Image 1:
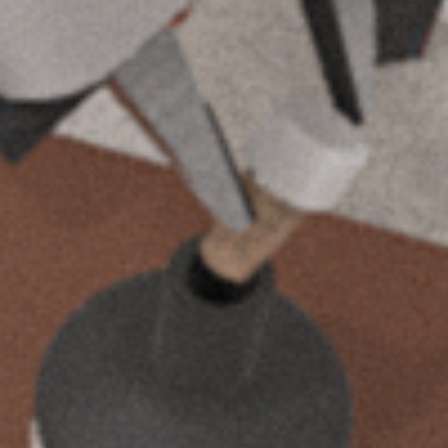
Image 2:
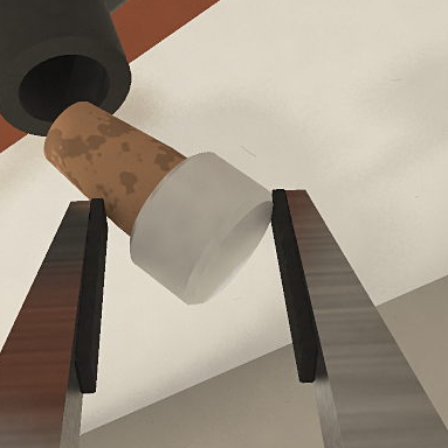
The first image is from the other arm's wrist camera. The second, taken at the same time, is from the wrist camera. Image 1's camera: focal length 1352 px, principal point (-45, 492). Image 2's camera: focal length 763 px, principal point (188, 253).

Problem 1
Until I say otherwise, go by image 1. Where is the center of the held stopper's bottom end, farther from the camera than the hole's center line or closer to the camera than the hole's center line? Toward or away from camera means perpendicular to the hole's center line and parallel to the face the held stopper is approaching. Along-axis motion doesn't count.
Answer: closer

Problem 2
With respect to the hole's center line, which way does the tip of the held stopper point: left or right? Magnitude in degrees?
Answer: 21° left

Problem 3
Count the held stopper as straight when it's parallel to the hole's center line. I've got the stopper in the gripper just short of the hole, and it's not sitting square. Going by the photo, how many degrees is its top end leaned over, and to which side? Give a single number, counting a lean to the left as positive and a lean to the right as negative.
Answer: -21°

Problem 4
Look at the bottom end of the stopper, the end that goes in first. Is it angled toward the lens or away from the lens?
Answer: toward

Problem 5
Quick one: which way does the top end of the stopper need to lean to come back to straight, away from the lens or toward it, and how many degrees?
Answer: Toward the lens, 26°
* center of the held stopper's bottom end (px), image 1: (226, 260)
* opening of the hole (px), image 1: (221, 275)
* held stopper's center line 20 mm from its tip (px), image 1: (288, 175)
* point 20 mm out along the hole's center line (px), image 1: (235, 211)
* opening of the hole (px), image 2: (64, 90)
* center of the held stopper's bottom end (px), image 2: (69, 132)
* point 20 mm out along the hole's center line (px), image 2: (97, 195)
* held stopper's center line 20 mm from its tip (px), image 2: (174, 208)
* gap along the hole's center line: 7.2 mm
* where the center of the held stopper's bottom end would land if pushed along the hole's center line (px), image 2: (59, 96)
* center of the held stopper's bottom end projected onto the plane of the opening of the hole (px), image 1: (221, 282)

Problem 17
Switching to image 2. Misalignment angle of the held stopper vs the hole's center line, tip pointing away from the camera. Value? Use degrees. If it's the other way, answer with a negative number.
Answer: -5

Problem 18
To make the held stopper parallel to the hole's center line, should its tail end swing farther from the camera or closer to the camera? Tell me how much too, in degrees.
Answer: 5° closer
